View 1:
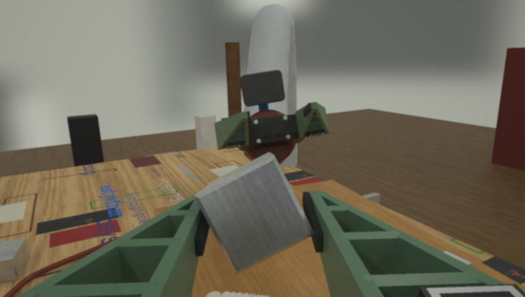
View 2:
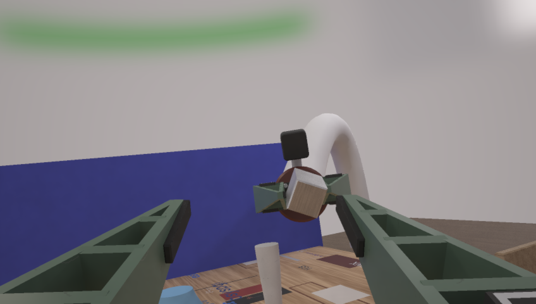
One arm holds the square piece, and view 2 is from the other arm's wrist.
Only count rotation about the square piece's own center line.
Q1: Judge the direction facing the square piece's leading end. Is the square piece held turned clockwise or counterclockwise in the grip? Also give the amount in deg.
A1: clockwise, 26°
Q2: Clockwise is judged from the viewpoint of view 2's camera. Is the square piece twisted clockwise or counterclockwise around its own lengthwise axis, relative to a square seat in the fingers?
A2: clockwise
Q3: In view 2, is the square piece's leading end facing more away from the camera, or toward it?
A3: toward
